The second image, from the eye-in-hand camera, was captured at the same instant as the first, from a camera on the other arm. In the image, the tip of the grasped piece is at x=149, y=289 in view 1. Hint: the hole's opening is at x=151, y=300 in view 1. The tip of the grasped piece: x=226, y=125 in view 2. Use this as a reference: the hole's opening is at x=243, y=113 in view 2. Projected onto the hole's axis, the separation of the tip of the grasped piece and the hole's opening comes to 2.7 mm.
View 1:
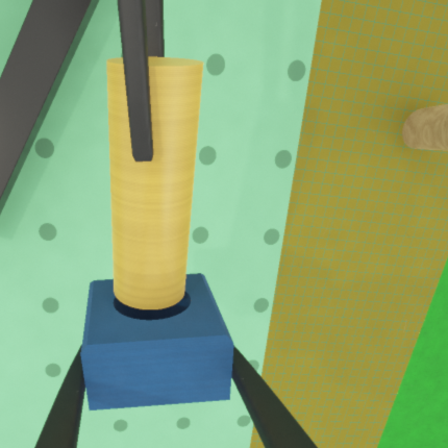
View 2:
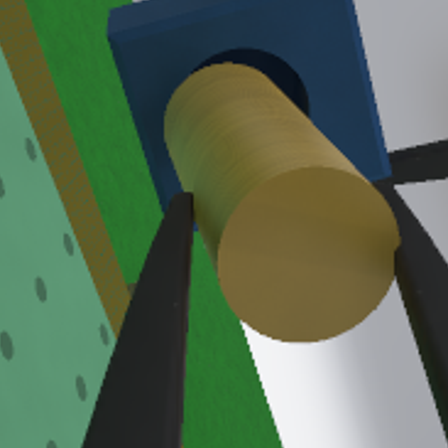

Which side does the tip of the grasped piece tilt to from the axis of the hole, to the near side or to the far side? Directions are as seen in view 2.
Far side
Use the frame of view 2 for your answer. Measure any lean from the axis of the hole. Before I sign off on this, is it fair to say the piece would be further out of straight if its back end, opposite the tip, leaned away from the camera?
No
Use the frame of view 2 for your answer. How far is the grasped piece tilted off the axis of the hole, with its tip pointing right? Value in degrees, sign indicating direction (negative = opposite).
-6
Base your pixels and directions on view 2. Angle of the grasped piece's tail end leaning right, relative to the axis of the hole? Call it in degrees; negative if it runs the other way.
6
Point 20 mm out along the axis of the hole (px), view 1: x=149, y=253
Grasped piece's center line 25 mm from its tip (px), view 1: x=150, y=232
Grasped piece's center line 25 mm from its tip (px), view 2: x=246, y=155
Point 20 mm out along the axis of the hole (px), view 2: x=252, y=143
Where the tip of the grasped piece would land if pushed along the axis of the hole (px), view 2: x=225, y=121
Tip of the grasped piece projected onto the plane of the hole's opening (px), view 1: x=149, y=295
